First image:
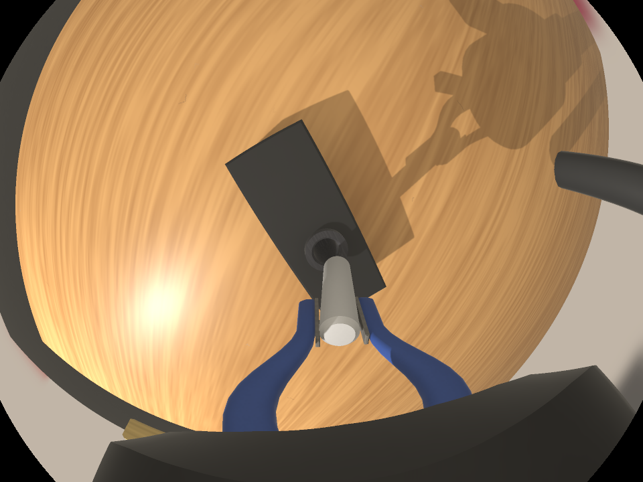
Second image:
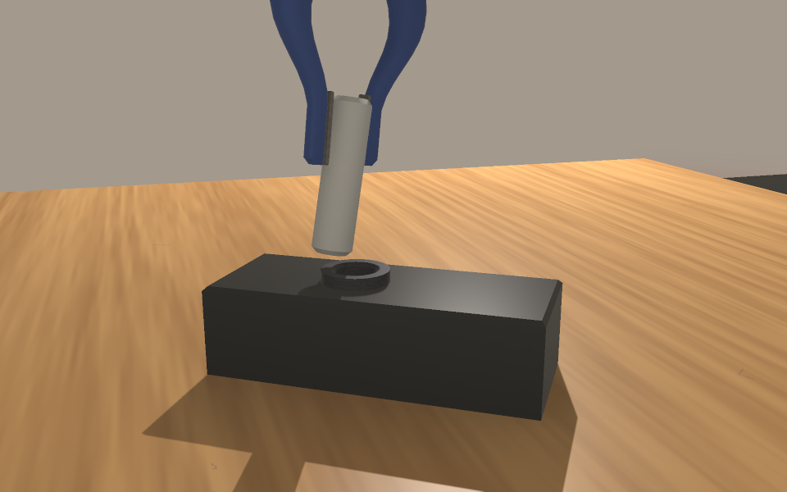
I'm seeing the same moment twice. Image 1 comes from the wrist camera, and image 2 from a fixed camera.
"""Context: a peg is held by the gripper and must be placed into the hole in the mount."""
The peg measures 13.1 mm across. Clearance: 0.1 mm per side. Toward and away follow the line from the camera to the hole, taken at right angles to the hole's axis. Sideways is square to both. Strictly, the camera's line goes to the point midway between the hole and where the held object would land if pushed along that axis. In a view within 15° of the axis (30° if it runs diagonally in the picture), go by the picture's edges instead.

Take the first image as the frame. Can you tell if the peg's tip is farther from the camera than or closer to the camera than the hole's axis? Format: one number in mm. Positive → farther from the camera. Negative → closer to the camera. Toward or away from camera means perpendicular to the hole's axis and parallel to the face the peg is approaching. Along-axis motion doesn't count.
8

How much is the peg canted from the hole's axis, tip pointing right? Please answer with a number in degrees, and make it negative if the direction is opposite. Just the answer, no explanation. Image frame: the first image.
11
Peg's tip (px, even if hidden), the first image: (336, 266)
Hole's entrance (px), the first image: (327, 251)
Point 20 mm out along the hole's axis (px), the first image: (335, 268)
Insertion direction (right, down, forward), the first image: [-0.16, -0.32, 0.93]
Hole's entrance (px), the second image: (355, 268)
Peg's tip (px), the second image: (331, 253)
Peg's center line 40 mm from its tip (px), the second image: (348, 128)
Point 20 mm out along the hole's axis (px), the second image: (354, 207)
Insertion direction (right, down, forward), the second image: [0.00, 0.96, 0.26]
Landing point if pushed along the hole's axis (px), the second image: (331, 266)
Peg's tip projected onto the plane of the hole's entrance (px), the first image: (334, 263)

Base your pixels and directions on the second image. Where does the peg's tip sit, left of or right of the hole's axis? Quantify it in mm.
Left, 8 mm
